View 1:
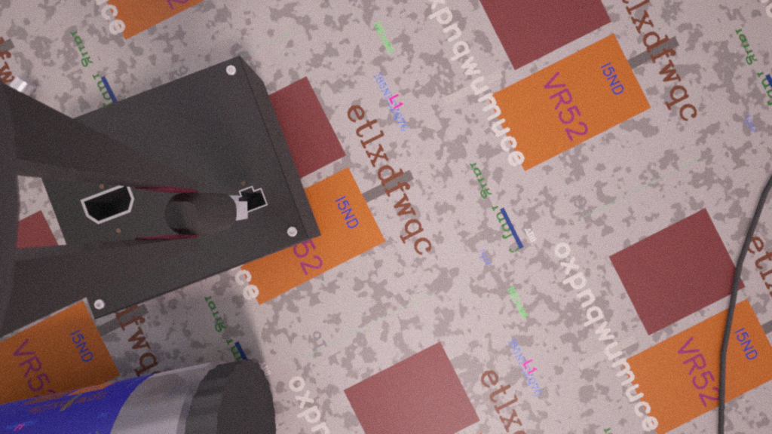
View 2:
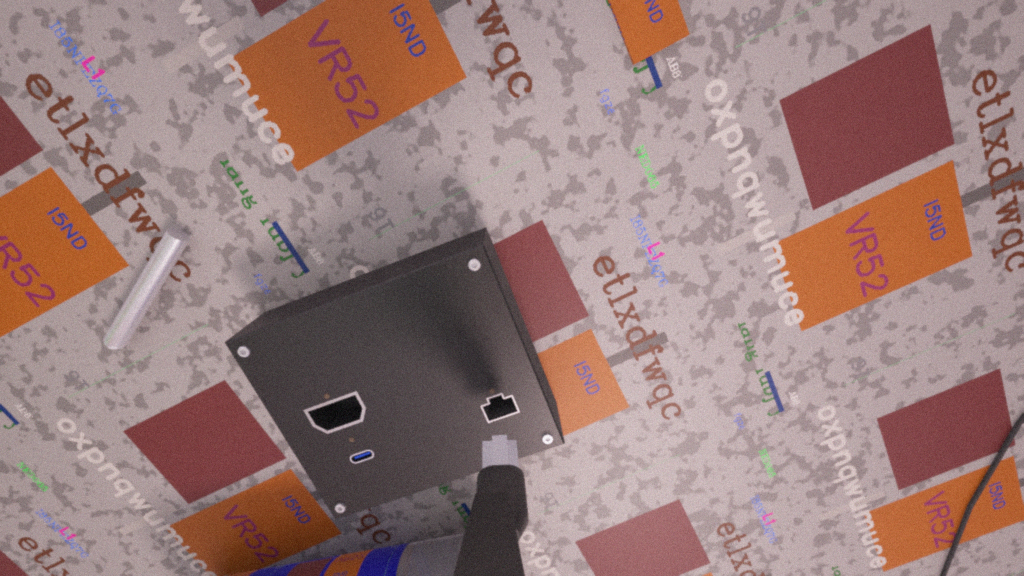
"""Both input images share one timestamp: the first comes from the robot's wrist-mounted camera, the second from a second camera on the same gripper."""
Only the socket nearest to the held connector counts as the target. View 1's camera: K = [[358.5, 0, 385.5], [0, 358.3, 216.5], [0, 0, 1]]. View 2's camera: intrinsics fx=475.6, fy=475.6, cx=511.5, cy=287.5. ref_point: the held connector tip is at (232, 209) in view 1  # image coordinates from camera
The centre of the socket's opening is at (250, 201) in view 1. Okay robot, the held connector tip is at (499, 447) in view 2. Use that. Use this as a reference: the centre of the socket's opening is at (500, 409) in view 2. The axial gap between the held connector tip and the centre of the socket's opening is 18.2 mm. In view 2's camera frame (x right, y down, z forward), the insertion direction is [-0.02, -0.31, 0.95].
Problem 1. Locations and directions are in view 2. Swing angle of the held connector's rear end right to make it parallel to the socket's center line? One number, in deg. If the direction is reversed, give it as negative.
-1.7
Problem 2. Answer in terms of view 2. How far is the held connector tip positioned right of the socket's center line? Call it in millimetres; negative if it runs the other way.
0
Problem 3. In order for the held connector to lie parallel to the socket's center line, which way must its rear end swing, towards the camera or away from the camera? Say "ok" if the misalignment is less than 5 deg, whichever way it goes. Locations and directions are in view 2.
ok
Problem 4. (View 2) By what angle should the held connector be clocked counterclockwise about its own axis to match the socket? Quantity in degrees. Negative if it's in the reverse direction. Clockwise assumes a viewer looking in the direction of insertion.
20.7
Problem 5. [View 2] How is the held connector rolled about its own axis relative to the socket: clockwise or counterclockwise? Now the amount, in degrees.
Clockwise, 20.7 deg
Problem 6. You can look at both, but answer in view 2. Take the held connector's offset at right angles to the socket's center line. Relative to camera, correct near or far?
Near
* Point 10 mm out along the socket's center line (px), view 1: (241, 200)
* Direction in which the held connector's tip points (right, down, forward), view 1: [-0.03, -0.06, 1.00]
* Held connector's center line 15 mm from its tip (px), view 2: (500, 479)
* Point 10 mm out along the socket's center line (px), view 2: (500, 424)
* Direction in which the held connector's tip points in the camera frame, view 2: [-0.05, -0.36, 0.93]
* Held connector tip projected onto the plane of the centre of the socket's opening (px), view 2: (499, 418)
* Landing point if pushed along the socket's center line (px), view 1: (250, 210)
